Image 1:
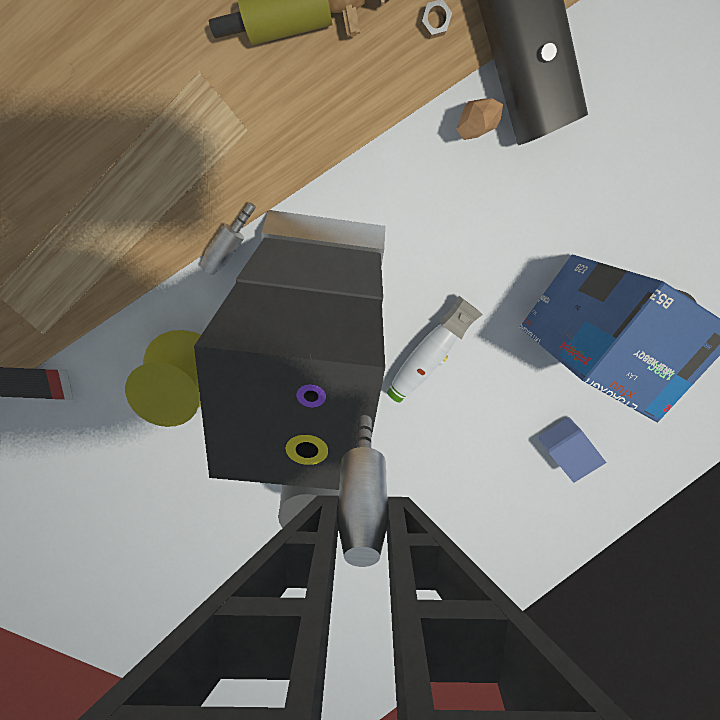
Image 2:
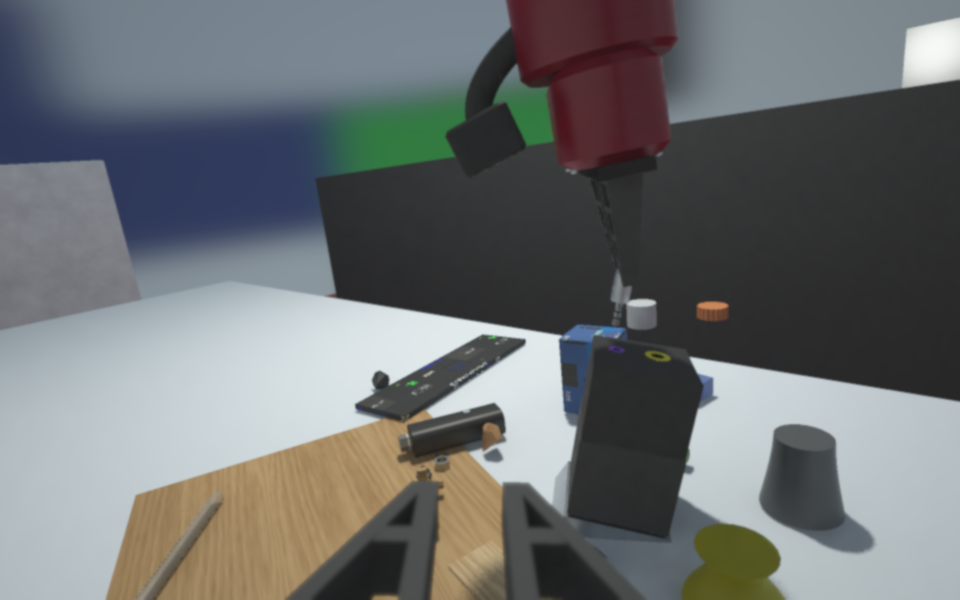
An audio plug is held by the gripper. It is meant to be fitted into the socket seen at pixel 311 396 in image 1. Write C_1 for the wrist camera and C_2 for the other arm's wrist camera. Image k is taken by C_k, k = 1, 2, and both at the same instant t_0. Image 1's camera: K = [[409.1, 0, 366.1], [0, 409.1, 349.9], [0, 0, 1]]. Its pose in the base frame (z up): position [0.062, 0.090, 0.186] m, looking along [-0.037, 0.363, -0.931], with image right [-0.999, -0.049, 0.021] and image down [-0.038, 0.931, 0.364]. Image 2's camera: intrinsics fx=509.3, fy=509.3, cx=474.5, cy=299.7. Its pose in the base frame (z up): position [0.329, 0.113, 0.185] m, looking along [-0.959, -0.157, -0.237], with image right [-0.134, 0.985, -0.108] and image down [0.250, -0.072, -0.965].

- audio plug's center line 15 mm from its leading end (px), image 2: (620, 299)
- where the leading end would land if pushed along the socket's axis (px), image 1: (364, 397)
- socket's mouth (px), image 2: (616, 349)
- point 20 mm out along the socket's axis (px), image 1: (300, 453)
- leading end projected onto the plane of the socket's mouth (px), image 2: (612, 339)
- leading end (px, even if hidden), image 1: (364, 419)
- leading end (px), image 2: (615, 325)
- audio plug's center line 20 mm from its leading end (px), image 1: (363, 485)
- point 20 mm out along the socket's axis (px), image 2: (623, 312)

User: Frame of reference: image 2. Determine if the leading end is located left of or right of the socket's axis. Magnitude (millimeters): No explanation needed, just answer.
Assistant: 3 mm left

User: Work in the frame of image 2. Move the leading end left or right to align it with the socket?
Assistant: right
